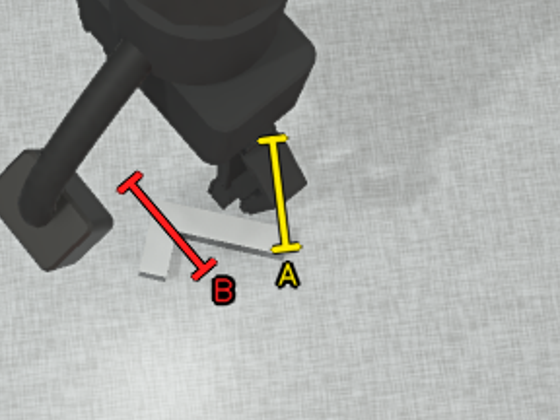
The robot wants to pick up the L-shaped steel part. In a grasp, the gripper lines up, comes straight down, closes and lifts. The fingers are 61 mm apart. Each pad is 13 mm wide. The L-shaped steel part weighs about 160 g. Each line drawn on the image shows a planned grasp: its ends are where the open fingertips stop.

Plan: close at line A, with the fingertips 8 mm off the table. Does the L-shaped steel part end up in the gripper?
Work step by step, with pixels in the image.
Open fingertips: (272, 139) and (286, 248)
Way in: a finger hits the L-shaped steel part at (287, 246).
Answer: No.
